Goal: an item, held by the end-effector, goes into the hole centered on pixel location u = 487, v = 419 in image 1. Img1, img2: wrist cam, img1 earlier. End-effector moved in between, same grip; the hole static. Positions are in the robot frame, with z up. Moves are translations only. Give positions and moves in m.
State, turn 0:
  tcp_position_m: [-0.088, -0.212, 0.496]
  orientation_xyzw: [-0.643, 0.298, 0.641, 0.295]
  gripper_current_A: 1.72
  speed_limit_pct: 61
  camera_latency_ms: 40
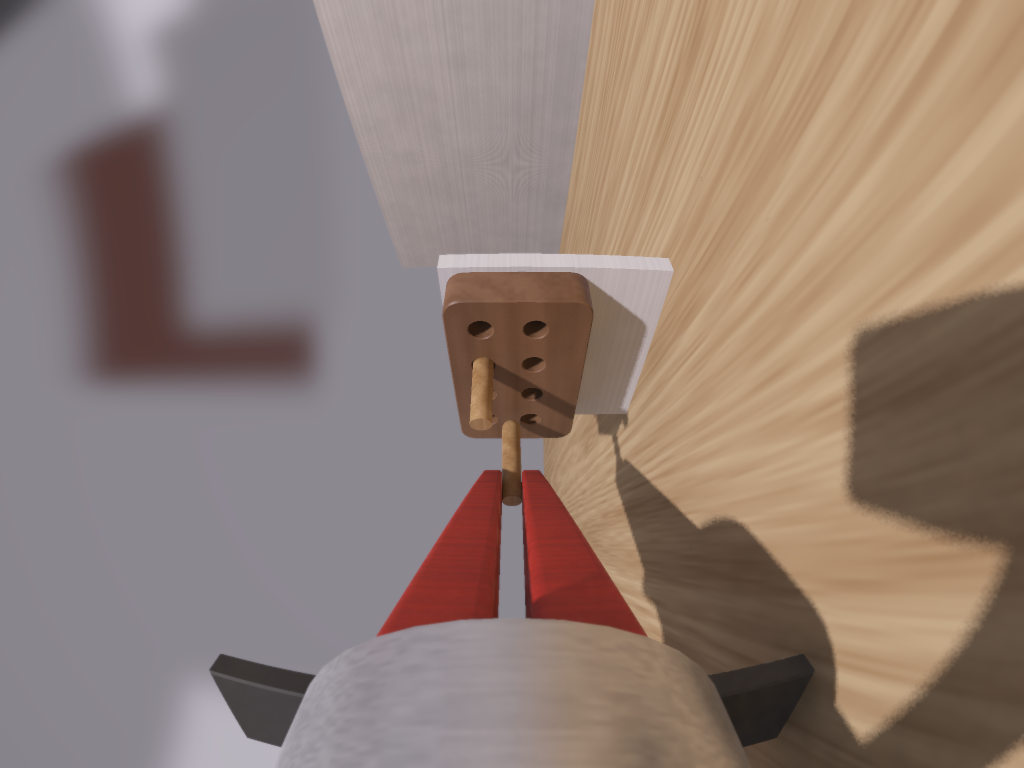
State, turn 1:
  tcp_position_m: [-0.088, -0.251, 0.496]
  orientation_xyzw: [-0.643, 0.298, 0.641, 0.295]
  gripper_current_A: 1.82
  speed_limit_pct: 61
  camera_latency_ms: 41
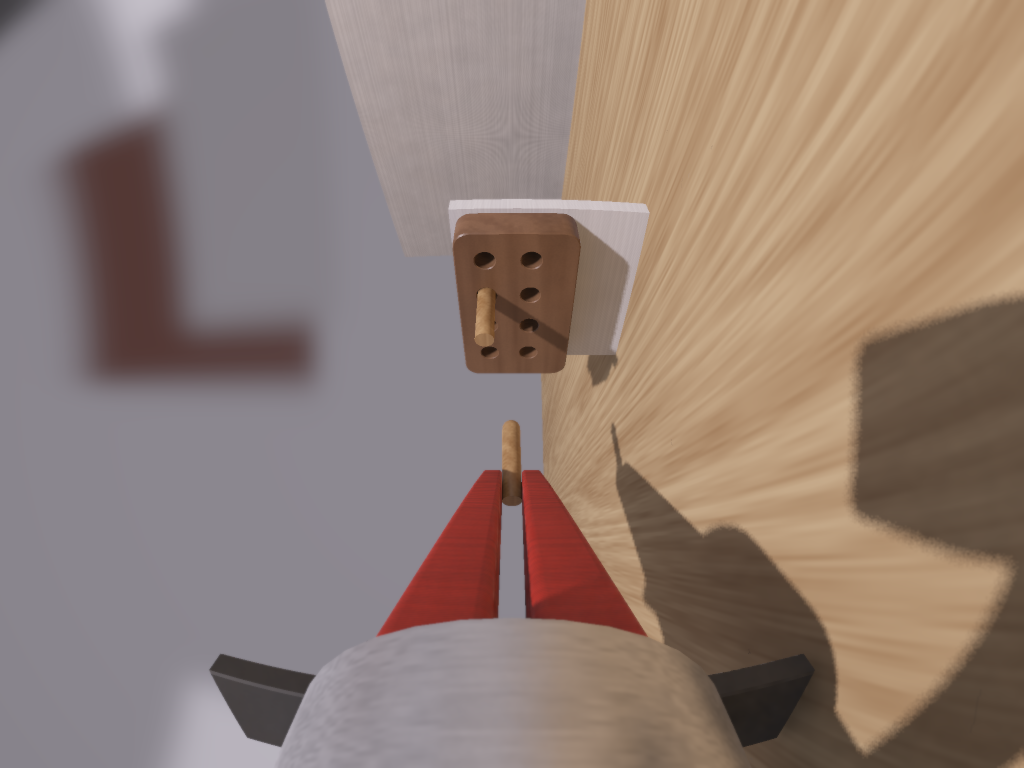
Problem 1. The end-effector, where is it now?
[-0.088, -0.251, 0.496]
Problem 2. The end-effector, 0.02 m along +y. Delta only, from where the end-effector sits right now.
[0.000, 0.020, 0.000]
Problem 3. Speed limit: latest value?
61%
